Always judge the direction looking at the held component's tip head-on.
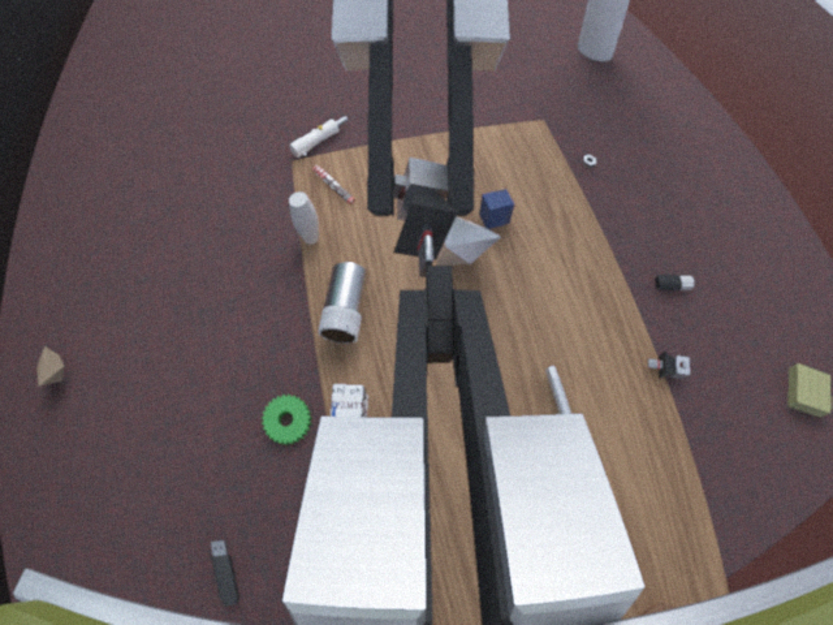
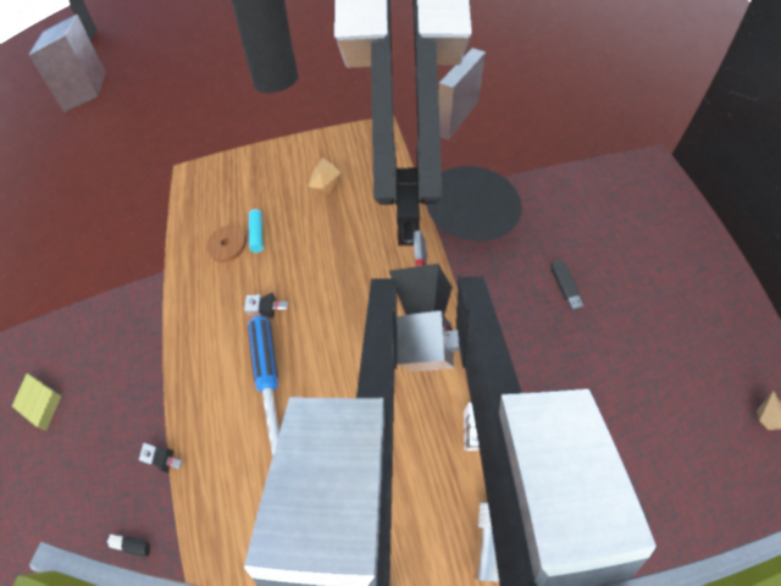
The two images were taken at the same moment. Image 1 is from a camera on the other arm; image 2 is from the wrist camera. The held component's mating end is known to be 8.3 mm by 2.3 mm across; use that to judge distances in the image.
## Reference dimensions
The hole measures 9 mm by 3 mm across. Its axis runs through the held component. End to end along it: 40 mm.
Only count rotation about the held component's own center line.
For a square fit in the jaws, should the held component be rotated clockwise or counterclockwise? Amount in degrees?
Counterclockwise, 15.6°
